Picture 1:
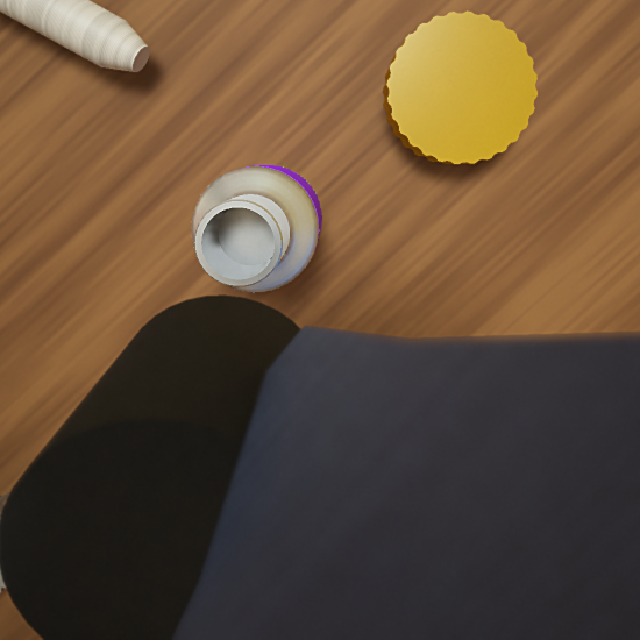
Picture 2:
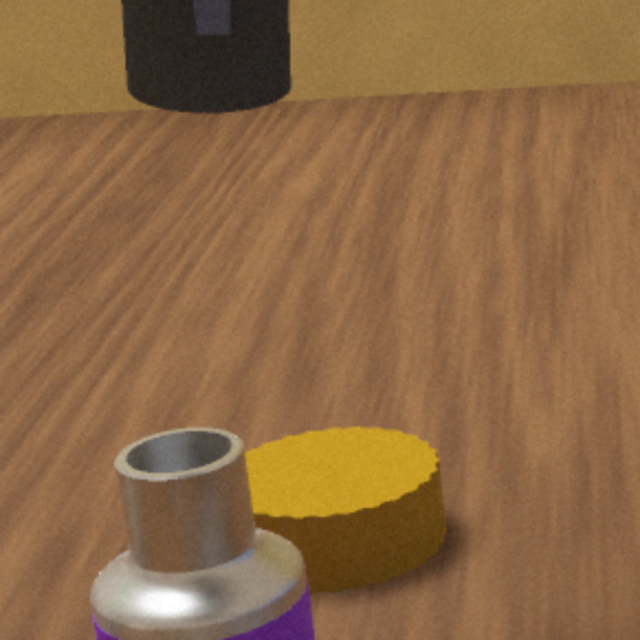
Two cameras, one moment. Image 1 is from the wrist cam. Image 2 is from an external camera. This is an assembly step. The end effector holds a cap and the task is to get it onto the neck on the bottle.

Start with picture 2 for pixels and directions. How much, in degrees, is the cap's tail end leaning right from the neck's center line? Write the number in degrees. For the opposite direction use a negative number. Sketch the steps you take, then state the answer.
Leading end at (210, 88)
10 mm back along its center line: (207, 32)
If it were straight, that would be at (202, 31)
The difference has a component of 4.8 px right
At about 5.93 px/mm, that's 4.8 / 5.93 = 0.8 mm
Its tail end leans asin(0.8 / 10) = 5° that way, so its leading end points left
Answer: 5
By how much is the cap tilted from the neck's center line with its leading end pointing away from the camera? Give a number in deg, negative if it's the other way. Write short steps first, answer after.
If it were straight, the cap would be seen about 79° from end-on
It's seen about 72° from end-on
Its tail end leans 79 - 72 = 7° closer to the camera, so its leading end points farther from the camera
Answer: 7
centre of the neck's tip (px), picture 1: (238, 243)
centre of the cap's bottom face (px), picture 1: (224, 390)
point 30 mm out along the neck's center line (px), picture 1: (209, 267)
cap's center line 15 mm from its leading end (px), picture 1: (193, 472)
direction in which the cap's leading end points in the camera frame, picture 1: [-0.02, -0.21, 0.98]
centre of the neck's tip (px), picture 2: (179, 451)
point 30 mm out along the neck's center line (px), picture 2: (156, 299)
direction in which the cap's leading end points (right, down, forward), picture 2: [-0.06, 0.90, 0.43]
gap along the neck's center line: 67.2 mm
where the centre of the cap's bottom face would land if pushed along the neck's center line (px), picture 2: (258, 441)
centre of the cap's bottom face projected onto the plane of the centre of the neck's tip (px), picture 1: (281, 276)
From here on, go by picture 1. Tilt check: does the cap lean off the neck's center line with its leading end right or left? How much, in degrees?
0°
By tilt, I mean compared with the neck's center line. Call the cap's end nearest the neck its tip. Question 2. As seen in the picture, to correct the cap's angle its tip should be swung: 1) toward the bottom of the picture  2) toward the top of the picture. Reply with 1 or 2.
1
